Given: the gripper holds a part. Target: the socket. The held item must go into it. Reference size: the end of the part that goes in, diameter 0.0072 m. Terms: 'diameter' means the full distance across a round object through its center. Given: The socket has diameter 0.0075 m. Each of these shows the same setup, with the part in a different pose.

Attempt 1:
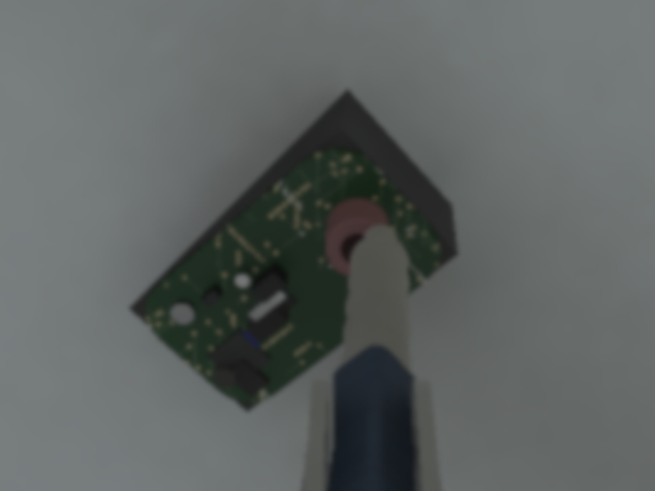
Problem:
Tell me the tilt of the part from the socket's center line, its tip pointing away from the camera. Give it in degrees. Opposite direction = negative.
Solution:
+2
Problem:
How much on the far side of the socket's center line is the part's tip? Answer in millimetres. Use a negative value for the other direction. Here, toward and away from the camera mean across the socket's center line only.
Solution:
-2.5
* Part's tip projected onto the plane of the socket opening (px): [380, 238]

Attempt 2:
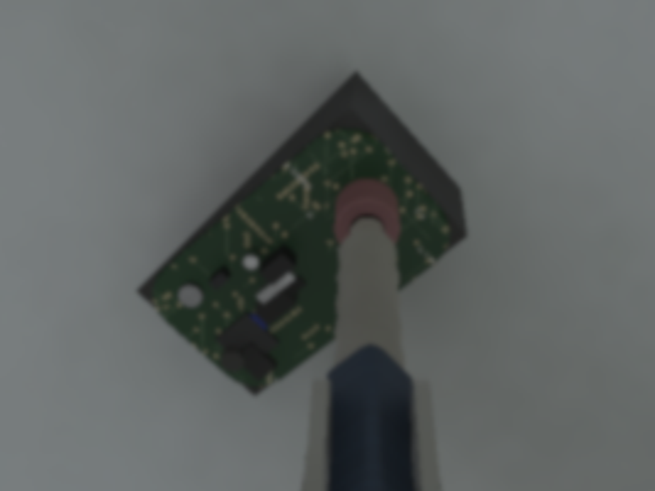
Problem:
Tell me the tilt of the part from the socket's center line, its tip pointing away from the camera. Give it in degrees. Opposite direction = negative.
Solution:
0
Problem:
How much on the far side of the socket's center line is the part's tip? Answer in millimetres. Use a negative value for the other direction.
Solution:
0.0
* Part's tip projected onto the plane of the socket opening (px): [367, 229]

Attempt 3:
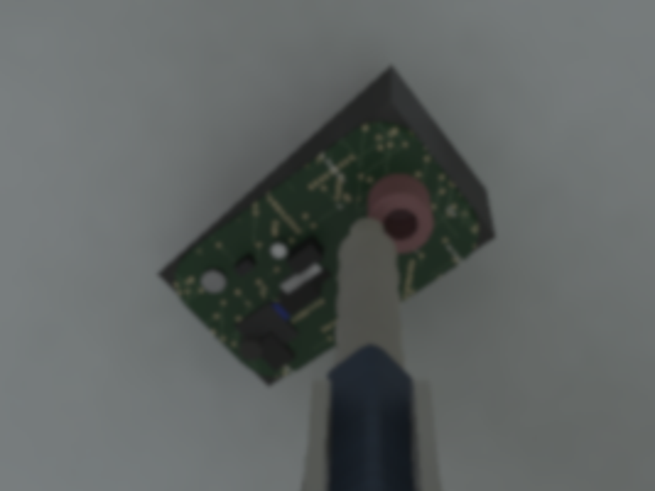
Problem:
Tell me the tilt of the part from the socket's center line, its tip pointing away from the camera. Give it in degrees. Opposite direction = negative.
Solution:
0
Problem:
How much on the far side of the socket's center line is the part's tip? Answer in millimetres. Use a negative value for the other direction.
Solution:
+0.9
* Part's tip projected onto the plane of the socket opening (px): [367, 230]

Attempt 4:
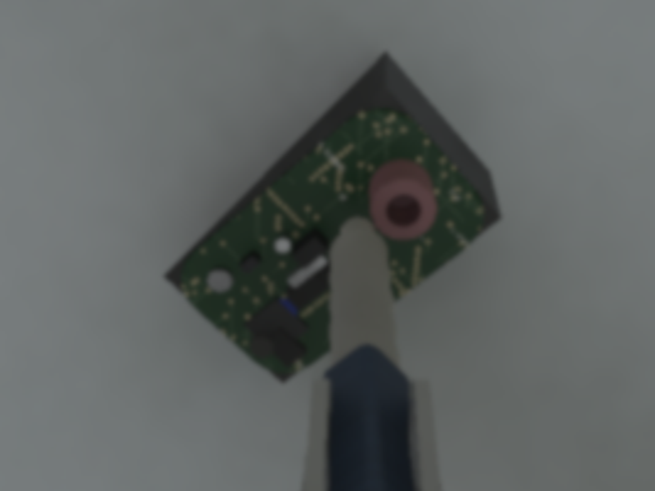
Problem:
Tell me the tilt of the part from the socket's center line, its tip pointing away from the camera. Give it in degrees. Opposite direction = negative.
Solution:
0
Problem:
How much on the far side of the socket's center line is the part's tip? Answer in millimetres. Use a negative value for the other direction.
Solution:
+4.0
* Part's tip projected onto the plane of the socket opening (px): [357, 231]

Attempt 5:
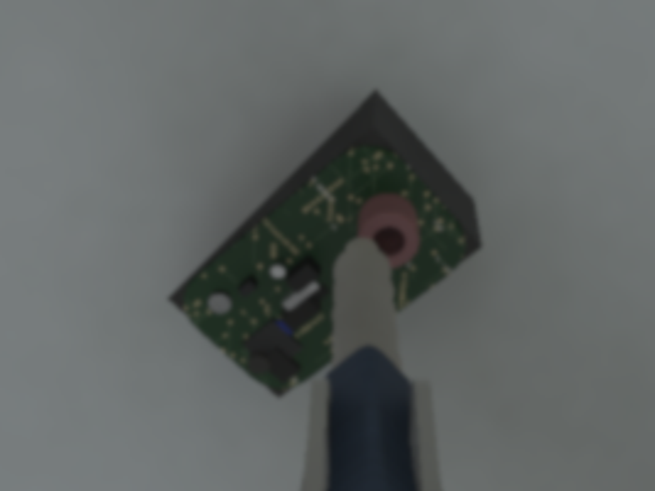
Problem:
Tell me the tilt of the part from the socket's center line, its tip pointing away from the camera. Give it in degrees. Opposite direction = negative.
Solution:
+4
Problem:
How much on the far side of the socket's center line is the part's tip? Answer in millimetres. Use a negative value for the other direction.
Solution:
-3.1
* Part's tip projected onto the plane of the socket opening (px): [361, 229]

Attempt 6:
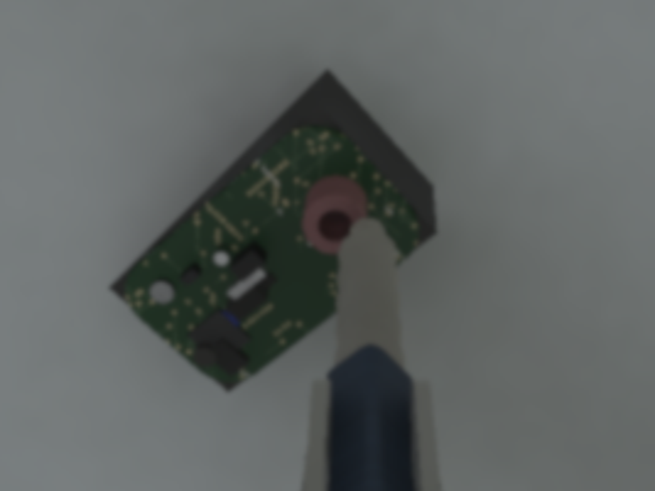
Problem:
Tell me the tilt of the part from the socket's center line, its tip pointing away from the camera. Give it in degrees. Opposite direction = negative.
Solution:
0
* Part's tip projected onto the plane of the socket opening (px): [367, 226]

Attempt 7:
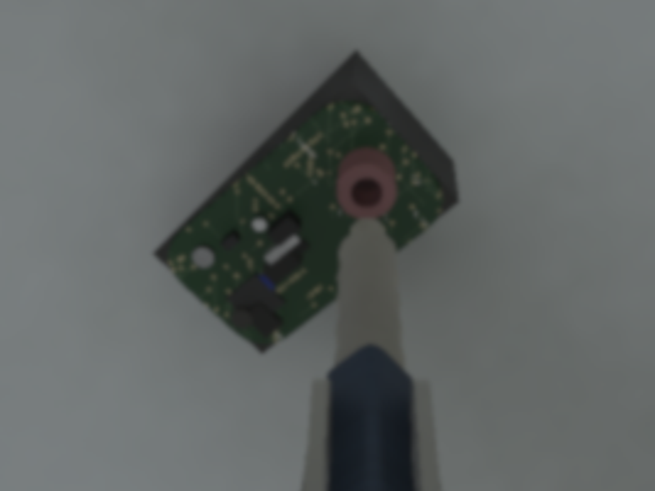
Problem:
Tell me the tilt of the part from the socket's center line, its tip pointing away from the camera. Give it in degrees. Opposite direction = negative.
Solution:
0
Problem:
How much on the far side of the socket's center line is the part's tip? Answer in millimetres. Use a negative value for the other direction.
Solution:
+0.1
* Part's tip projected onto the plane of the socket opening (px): [366, 193]

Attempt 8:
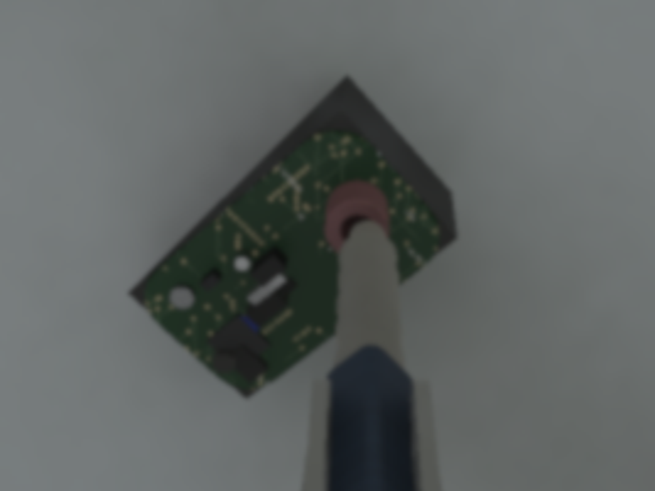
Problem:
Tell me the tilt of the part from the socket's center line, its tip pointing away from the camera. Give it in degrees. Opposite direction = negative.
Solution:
0
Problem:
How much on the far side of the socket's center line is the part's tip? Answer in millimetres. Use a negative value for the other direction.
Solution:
+0.1
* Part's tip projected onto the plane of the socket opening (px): [367, 230]
